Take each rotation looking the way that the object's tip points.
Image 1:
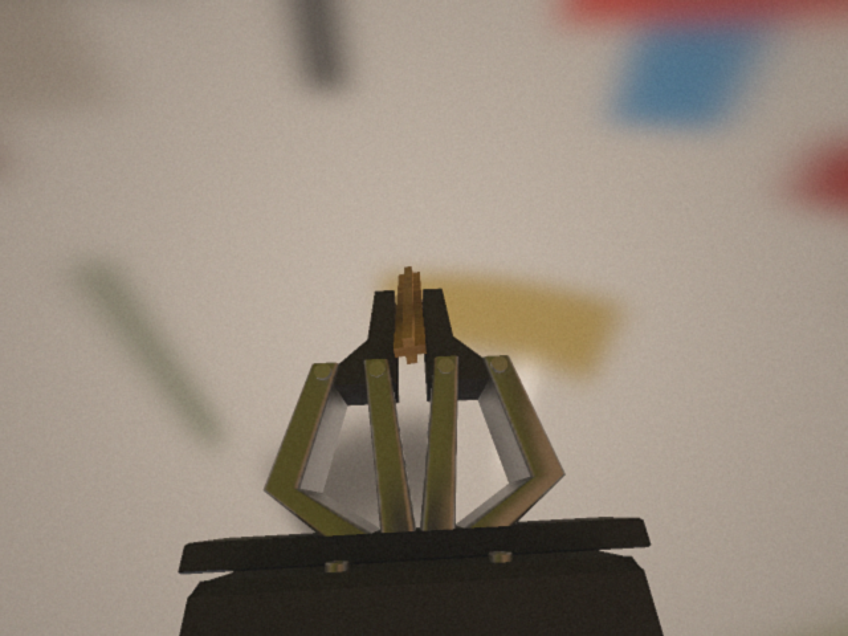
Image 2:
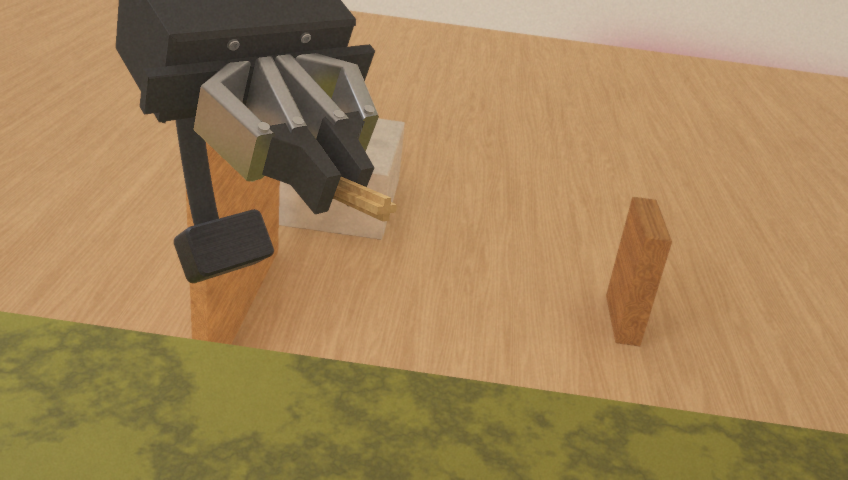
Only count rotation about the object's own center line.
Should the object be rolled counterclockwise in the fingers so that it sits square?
no
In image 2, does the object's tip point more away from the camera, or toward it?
toward
